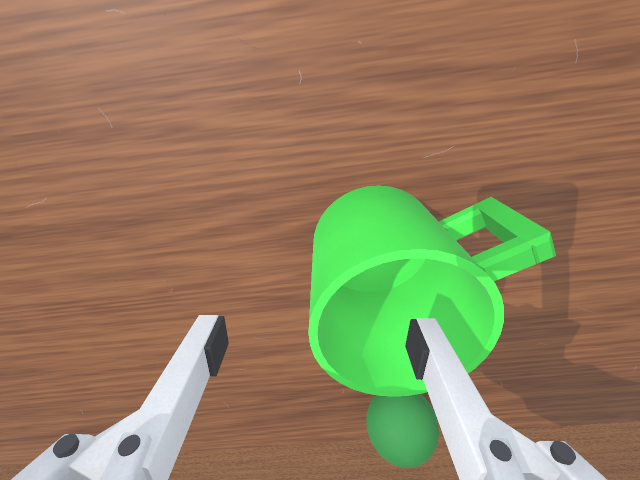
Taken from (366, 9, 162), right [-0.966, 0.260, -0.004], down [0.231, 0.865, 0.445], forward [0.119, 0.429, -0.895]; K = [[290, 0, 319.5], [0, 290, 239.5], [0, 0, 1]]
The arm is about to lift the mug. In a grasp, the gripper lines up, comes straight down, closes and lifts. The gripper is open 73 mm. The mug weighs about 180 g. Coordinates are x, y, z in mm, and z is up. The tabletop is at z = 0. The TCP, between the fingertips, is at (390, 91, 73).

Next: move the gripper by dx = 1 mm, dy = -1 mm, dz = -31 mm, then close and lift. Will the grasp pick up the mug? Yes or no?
Yes

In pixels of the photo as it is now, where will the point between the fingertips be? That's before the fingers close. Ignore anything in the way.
(315, 284)

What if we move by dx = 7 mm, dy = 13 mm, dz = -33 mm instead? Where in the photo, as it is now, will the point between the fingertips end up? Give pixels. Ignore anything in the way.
(312, 306)

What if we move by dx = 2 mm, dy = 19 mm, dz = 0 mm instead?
(323, 363)
